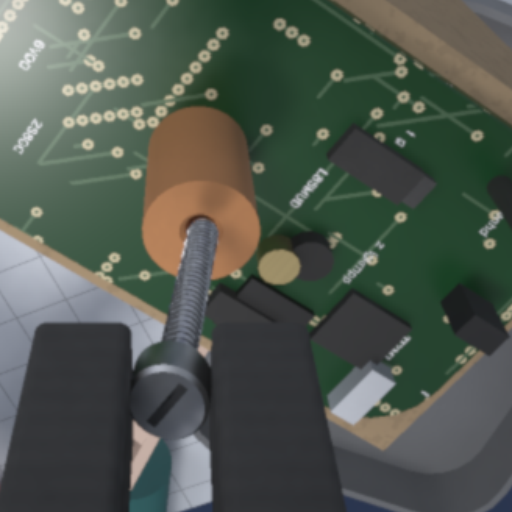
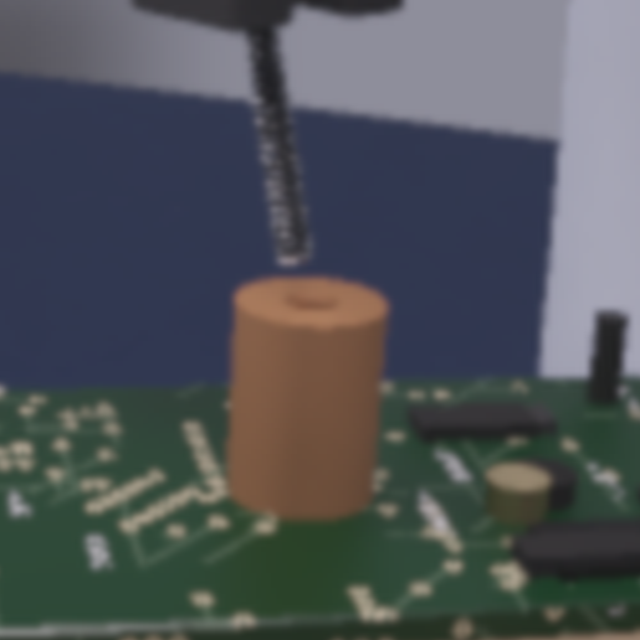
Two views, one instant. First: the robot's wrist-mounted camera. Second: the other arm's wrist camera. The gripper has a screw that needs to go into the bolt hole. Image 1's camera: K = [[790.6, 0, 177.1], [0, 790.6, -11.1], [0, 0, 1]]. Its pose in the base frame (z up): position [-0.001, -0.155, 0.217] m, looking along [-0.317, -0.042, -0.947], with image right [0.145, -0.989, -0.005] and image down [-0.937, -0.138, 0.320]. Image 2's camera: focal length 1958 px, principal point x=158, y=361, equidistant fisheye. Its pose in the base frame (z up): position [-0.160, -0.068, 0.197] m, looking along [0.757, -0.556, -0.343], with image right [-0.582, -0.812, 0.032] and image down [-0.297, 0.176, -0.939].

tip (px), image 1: x=203, y=231
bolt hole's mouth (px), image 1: x=201, y=231
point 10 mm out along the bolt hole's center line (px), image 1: x=203, y=299
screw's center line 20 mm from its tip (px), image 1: x=175, y=363
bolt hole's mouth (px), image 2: x=311, y=301
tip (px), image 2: x=294, y=257
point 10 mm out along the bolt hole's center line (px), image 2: x=318, y=177
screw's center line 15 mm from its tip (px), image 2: x=267, y=71
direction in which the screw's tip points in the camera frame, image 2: [0.16, 0.93, 0.33]
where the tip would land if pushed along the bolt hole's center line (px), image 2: x=292, y=294
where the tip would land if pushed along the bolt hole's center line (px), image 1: x=202, y=213
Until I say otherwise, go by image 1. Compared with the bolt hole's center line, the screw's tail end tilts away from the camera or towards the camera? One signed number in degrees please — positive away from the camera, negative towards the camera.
-8
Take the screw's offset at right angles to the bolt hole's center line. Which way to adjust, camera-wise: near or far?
Far.
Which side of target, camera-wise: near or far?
Near.
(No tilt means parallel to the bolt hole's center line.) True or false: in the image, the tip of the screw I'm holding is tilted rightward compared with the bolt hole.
True
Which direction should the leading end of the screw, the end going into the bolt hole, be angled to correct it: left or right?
left
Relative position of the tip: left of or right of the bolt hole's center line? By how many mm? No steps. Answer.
right, 0.3 mm
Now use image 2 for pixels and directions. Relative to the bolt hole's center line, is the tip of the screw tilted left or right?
right
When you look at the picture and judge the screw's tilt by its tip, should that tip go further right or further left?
The tip should go further left.
